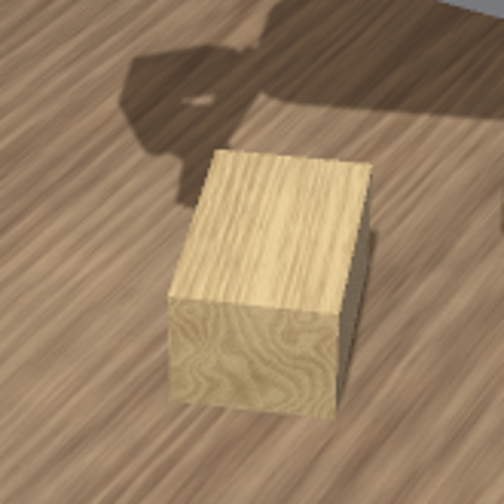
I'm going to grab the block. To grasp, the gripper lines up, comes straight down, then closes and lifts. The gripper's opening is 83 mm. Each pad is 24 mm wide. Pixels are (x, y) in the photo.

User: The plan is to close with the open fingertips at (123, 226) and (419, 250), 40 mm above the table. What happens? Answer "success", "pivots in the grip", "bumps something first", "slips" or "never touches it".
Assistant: never touches it
